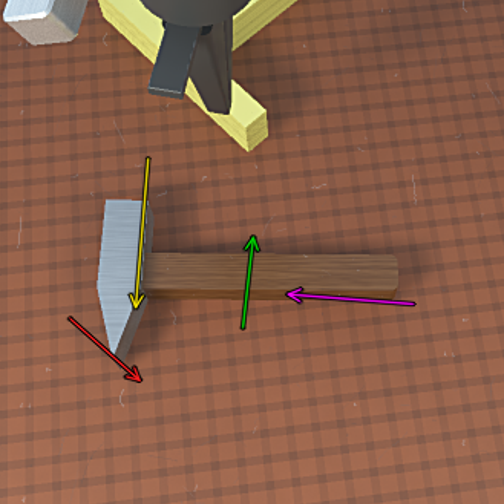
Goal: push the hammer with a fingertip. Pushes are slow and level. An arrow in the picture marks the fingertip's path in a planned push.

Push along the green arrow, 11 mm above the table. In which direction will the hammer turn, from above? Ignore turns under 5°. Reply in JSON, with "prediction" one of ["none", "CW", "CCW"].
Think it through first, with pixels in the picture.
The push goes from (242, 327) to (253, 237).
In the picture, it goes mostly up.
The center of mass is at (138, 269).
The push's line passes right of the center of mass.
Pushing up, right of the center of mass, turns it counterclockwise.
Answer: {"prediction": "CCW"}
